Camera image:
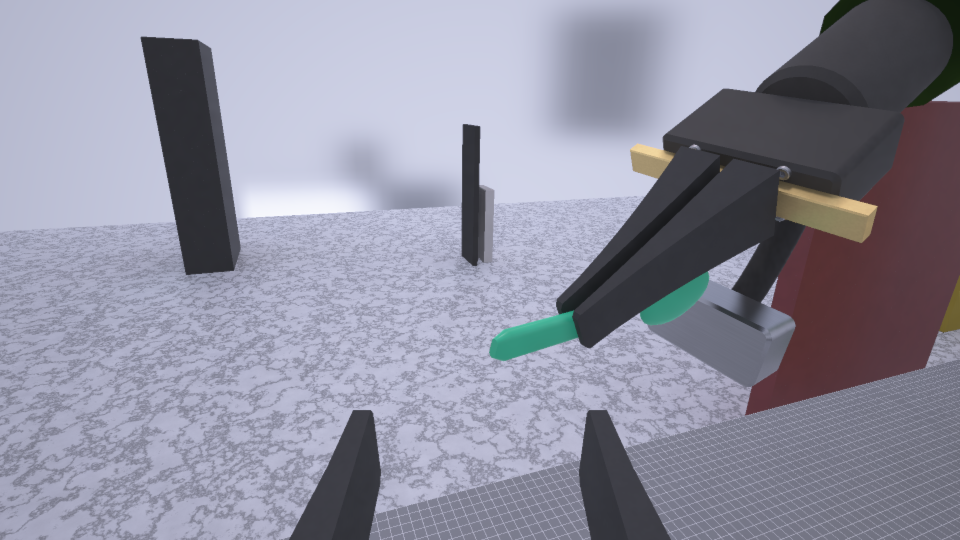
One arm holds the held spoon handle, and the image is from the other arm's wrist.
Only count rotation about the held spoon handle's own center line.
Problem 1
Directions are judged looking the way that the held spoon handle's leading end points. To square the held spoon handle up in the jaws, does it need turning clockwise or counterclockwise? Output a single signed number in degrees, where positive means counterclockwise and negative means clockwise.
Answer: -7
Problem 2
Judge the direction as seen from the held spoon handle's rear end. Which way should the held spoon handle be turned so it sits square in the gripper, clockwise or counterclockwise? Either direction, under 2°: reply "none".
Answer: clockwise
